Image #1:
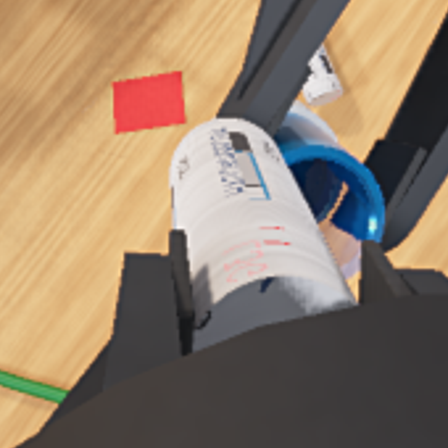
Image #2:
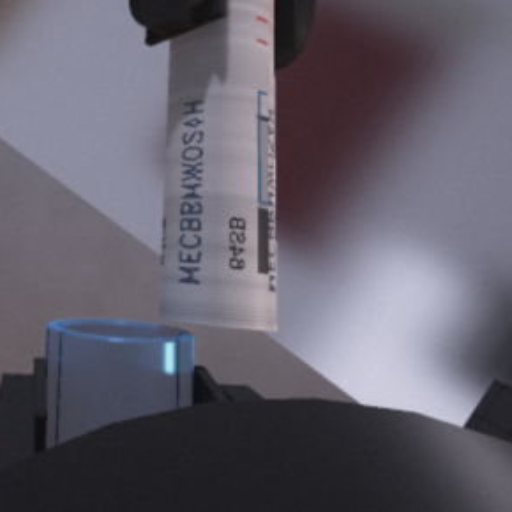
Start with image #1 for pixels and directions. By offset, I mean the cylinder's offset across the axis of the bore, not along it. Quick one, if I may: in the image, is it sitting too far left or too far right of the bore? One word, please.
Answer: left

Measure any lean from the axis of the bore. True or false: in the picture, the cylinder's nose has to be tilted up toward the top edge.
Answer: False

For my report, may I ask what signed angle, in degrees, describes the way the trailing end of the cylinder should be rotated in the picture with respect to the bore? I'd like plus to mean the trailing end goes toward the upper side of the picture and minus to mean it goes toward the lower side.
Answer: +2°

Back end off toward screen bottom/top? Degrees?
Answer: Toward screen bottom, 2°

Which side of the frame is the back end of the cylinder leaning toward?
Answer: Left

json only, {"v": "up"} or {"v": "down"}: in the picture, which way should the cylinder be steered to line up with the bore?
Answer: {"v": "down"}

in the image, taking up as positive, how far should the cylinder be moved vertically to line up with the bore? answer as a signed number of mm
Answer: -8 mm
